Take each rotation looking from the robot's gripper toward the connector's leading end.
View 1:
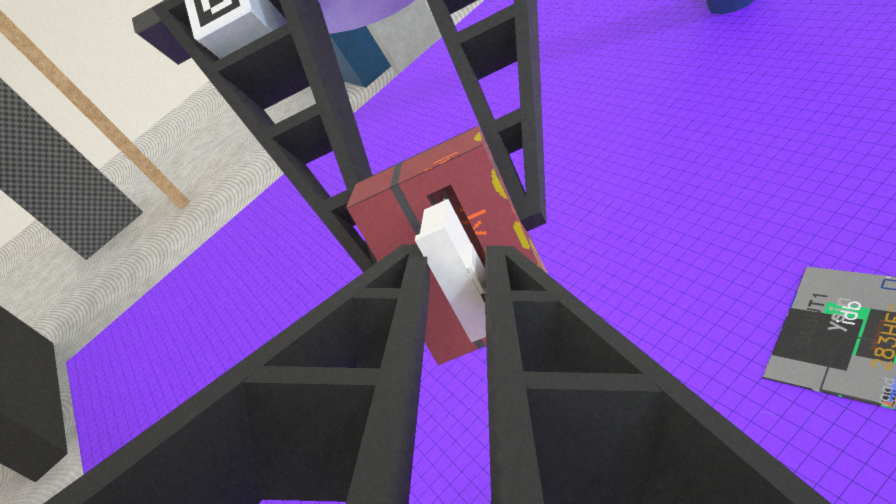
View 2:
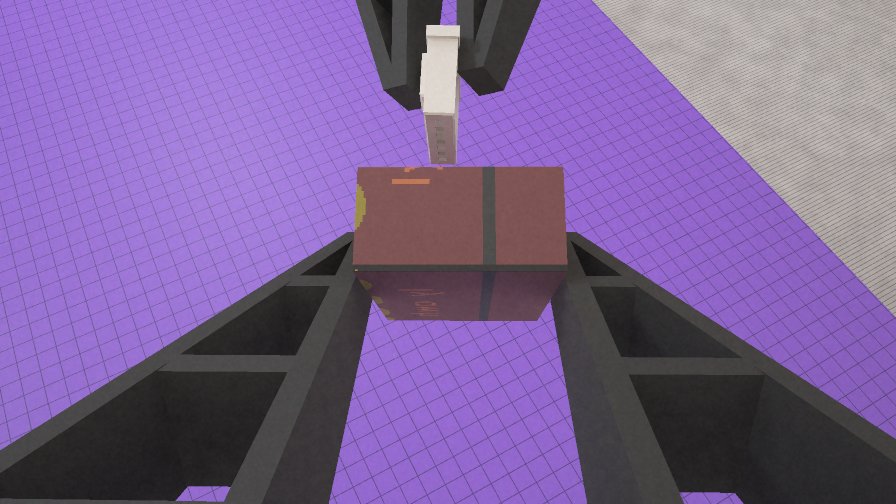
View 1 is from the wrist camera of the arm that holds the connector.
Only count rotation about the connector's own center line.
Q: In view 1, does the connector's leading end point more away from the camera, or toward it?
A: Away

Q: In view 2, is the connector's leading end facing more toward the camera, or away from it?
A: Toward

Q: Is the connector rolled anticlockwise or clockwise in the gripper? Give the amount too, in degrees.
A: 26° anticlockwise
